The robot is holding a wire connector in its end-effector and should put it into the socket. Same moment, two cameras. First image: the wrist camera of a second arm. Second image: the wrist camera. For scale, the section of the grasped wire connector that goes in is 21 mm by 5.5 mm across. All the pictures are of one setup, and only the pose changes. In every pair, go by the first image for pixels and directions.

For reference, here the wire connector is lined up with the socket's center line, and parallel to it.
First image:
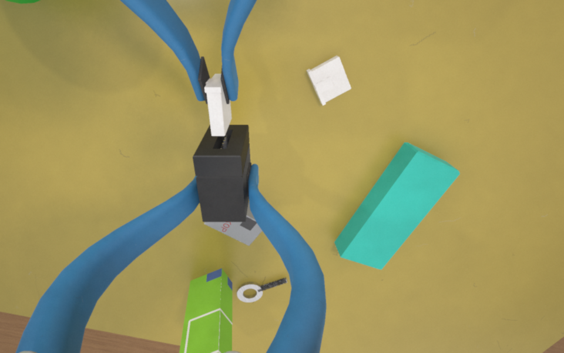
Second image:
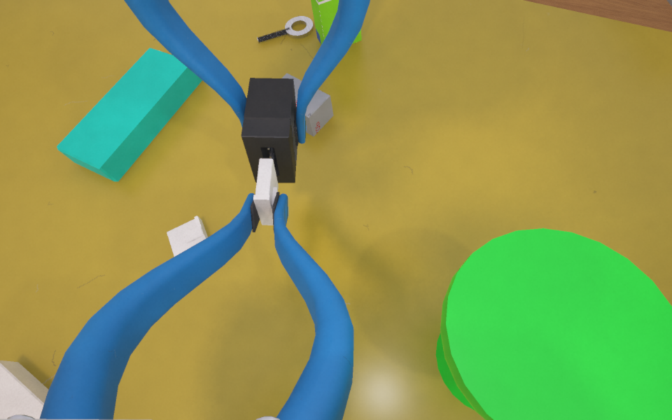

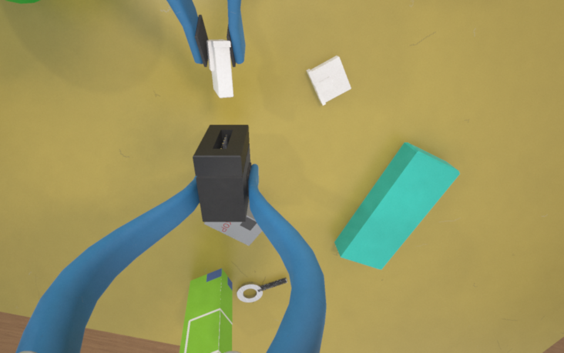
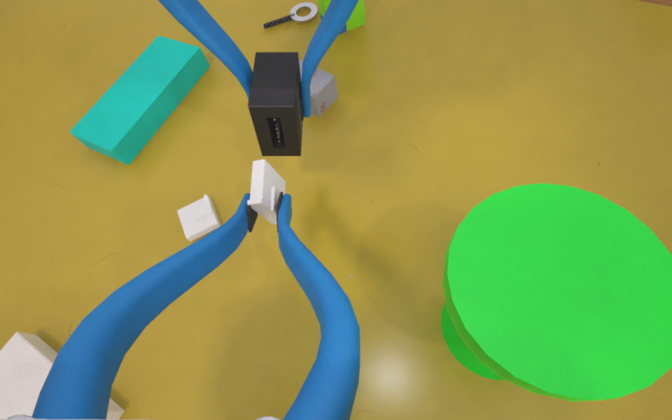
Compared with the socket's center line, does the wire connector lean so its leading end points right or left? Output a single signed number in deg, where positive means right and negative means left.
0
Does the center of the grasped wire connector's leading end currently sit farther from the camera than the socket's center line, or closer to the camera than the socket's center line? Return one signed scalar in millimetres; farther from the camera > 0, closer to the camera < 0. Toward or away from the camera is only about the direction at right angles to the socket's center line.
0.7
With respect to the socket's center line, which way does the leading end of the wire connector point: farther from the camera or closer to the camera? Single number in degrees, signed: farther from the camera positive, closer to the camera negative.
-5
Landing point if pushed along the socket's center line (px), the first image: (227, 137)
